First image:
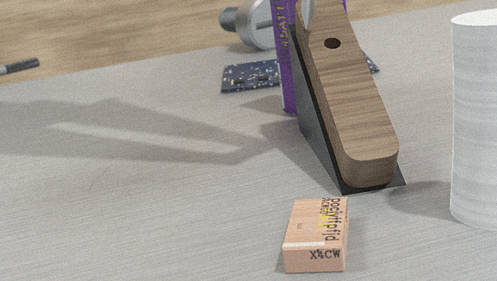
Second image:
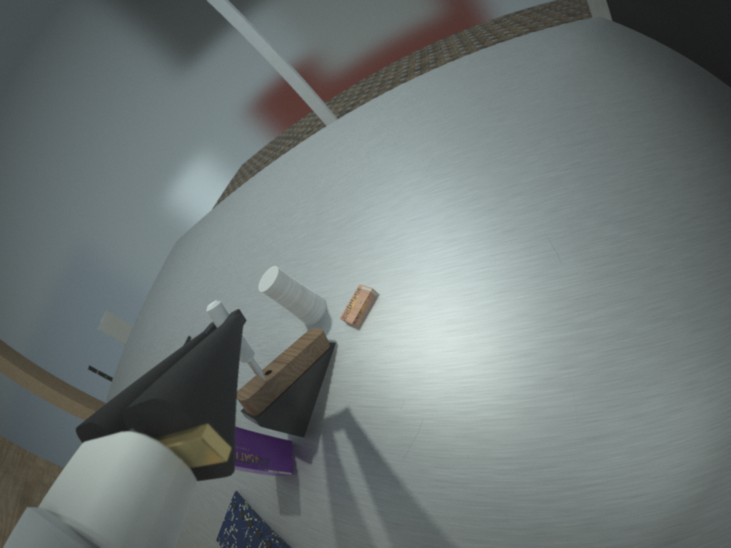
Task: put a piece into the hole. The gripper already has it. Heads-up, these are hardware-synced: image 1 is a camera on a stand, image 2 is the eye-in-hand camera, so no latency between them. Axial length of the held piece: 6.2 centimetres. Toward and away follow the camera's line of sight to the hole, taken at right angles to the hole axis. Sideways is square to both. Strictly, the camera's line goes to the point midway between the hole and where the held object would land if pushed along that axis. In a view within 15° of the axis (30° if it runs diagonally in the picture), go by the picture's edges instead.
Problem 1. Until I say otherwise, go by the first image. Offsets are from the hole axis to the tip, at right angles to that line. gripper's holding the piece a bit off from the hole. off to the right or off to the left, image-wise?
to the left

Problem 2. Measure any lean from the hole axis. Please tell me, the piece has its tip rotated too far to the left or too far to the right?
Too far to the left.

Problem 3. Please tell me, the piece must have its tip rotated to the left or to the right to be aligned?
To the right.

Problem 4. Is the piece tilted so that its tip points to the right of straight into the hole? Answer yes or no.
no

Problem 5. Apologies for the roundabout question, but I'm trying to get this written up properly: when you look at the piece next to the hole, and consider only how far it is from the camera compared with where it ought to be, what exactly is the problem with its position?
It's too far from the camera

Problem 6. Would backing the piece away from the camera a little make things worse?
Yes
